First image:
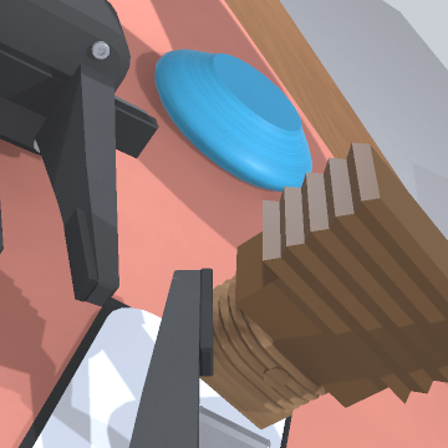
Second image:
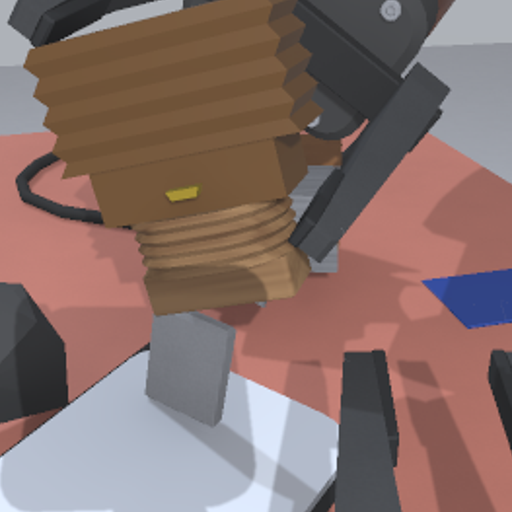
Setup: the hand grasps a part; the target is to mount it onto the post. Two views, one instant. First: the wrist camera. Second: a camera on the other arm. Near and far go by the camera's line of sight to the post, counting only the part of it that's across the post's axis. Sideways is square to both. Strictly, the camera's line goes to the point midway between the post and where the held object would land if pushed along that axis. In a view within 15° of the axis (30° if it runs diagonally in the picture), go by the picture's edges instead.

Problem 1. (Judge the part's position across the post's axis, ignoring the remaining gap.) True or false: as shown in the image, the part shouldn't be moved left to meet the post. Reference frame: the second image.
False

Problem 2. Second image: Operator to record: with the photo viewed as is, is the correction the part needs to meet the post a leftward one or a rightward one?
Leftward

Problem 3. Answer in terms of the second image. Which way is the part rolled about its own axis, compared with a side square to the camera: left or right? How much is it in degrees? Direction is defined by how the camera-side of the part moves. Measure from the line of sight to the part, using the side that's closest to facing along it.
Left, 22°

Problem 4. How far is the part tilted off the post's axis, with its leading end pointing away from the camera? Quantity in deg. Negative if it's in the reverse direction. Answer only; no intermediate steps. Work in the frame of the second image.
-12

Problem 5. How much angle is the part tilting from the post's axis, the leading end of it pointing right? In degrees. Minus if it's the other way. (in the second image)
23

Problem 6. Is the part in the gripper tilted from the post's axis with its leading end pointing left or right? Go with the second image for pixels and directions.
Right

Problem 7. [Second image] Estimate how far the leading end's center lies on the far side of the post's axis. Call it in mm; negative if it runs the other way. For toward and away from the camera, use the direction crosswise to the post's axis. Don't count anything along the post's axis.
-6.3

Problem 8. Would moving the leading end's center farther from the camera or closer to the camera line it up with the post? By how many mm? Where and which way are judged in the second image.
Farther, 6.3 mm

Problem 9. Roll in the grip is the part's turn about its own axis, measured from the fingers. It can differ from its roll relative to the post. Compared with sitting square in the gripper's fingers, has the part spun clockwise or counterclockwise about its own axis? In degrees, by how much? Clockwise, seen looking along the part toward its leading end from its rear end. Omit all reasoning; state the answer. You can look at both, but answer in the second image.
Clockwise, 4°

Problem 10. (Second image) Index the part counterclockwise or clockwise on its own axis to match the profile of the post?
Clockwise

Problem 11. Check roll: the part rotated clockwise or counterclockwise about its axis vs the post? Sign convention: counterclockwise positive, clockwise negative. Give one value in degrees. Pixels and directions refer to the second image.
13

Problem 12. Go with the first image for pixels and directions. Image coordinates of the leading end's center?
(219, 368)

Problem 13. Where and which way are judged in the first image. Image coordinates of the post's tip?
(234, 426)

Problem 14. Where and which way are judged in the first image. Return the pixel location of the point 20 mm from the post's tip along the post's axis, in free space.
(277, 361)

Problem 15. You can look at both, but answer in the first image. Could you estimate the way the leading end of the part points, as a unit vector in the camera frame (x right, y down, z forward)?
[-0.76, 0.47, 0.44]

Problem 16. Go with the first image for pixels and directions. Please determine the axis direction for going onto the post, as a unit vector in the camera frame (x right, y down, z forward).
[-0.42, 0.75, 0.52]

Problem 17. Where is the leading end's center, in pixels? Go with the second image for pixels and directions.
(233, 293)

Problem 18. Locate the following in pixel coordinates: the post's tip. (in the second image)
(195, 313)

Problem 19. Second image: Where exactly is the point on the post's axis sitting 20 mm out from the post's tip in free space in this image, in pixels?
(207, 228)

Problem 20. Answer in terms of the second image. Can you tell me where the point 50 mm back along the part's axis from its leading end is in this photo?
(161, 30)

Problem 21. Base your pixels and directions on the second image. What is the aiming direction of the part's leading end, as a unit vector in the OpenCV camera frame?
[0.23, 0.89, 0.38]

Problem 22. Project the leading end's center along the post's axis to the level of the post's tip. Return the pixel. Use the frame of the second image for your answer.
(226, 335)

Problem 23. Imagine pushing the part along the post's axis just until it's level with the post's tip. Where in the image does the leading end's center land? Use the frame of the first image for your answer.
(199, 400)

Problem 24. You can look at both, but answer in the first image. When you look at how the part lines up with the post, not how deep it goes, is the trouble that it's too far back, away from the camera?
Yes
